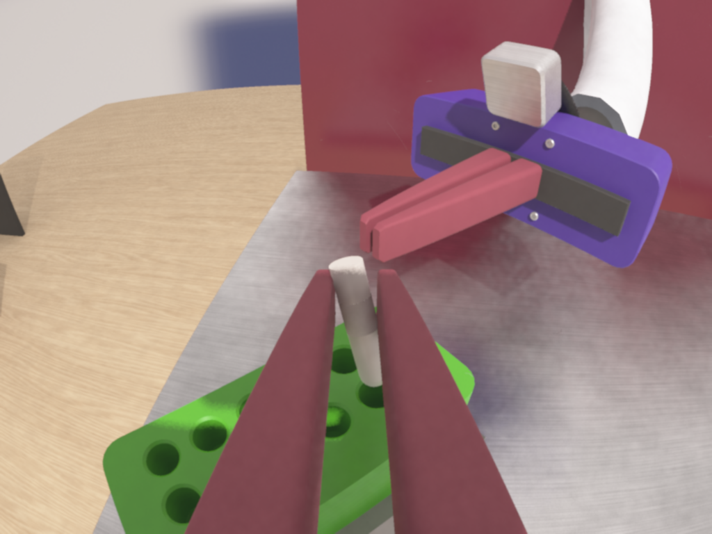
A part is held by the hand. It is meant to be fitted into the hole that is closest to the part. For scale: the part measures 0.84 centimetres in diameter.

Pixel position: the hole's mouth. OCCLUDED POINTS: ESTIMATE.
[376, 391]

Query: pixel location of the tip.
[376, 383]

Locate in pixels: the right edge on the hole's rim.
[394, 392]

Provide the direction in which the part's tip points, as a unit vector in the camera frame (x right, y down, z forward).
[0.23, 0.91, 0.34]

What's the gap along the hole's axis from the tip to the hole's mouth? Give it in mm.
7 mm

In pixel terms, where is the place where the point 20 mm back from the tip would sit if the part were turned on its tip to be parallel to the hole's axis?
[379, 335]

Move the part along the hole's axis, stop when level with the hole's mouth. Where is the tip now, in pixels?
[376, 397]

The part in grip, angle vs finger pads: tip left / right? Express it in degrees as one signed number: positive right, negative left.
13.1

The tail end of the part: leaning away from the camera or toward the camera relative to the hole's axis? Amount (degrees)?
16.5 degrees away

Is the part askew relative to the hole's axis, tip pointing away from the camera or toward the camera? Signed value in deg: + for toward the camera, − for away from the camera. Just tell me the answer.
16.5

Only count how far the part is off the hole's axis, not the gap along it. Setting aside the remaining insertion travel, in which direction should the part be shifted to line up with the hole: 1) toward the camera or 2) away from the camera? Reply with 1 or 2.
2

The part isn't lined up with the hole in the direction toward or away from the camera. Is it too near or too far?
Too near

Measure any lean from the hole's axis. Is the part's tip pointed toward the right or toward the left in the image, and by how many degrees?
Toward the right, 13.9°
